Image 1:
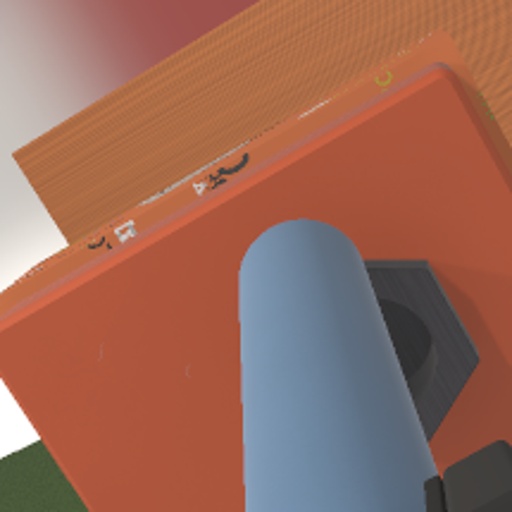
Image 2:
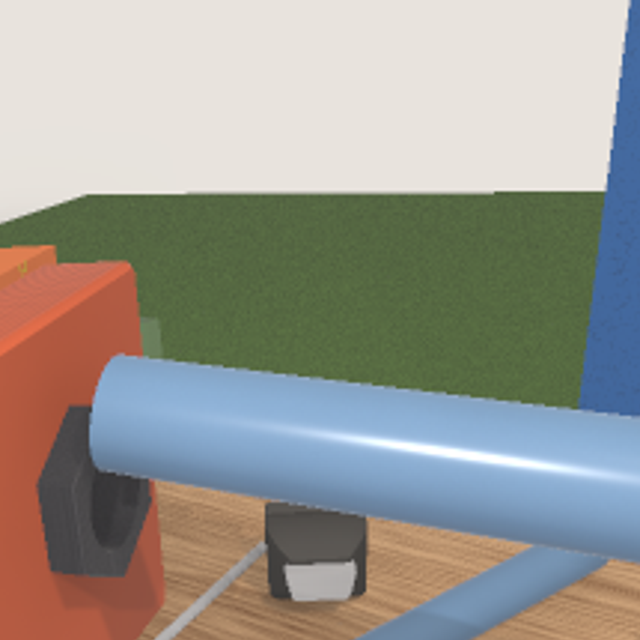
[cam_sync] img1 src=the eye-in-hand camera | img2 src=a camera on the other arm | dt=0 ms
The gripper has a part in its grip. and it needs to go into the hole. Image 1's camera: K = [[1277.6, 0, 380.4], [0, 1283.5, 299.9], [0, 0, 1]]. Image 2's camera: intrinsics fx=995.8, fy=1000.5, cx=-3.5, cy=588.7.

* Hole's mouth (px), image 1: (372, 360)
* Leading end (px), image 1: (302, 280)
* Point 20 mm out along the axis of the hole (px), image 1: (371, 396)
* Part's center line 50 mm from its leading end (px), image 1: (324, 394)
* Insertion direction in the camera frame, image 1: [0.00, -0.24, 0.97]
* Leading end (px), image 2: (111, 413)
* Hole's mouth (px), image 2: (116, 495)
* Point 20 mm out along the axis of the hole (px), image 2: (212, 504)
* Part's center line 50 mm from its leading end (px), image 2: (394, 455)
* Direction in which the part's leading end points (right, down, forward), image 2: [-0.89, -0.21, 0.41]
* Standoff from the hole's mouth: 2.6 mm
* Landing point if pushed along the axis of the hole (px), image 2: (98, 412)
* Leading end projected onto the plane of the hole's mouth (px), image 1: (303, 277)
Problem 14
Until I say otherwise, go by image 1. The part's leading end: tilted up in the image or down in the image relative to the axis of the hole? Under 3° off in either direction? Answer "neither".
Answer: Up
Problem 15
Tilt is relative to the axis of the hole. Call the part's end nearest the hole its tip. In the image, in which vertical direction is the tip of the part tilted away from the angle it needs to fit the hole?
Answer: Up
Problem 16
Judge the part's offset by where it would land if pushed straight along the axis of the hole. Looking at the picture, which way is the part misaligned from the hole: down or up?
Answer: Up
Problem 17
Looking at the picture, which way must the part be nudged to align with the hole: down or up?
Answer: Down
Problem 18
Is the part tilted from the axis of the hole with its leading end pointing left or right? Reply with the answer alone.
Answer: Left
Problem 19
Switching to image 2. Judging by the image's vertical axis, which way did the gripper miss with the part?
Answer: Up
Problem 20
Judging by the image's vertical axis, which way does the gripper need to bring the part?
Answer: Down
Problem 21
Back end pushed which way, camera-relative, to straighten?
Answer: Toward the camera.
